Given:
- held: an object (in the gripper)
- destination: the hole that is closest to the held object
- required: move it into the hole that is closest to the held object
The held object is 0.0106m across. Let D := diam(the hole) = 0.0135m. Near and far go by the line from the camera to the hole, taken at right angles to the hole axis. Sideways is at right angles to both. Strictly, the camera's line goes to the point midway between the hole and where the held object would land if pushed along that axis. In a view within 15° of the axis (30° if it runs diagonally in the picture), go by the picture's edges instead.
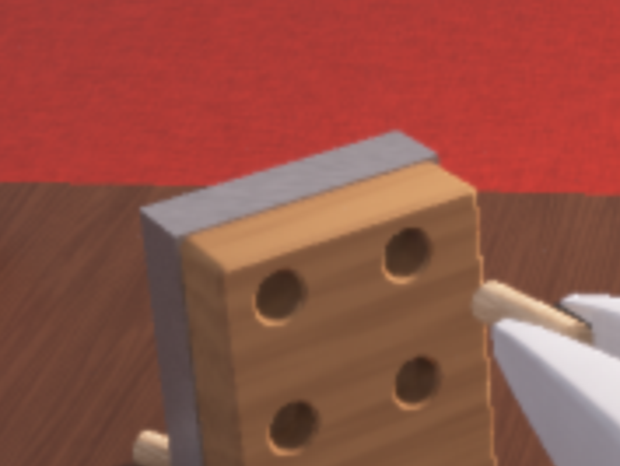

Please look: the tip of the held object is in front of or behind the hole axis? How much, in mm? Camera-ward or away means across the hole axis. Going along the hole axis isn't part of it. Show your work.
Tip at (490,303), hole at (407,255)
Gap along the axis ≈ 40.2 mm
Pushed straight in, it lands at (406,247)
Its miss has a component of 5.4 px toward the viewer
Scale that way ≈ 3.0 px/mm
Offset = 5.4 / 3.0 = 1.8 mm
Answer: 1.8 mm in front

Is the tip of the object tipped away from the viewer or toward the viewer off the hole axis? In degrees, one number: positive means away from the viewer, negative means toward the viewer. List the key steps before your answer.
Tip at (490,303)
20 mm back along its center line: (534,324)
If it were straight, that would be at (535,333)
The difference has a component of 5.6 px toward the viewer
At about 3.14 px/mm, that's 5.6 / 3.14 = 1.8 mm
Its rear end leans asin(1.8 / 20) = 5° that way, so its tip points away from the viewer
Answer: 5

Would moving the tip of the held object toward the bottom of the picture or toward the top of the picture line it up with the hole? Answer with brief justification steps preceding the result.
Tip at (490,303), hole at (407,255)
Gap along the axis ≈ 40.2 mm
Pushed straight in, it lands at (406,247)
Its miss has a component of 6.1 px toward the top of the picture
Scale that way ≈ 3.83 px/mm
Offset = 6.1 / 3.83 = 1.6 mm
Answer: Down

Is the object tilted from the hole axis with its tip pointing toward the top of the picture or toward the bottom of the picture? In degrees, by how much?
4° down

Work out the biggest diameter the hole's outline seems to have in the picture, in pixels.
51

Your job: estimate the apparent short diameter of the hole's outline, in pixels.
40

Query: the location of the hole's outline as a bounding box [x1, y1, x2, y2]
[385, 231, 429, 279]

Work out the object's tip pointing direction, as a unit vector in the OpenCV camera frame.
[-0.48, -0.12, 0.87]
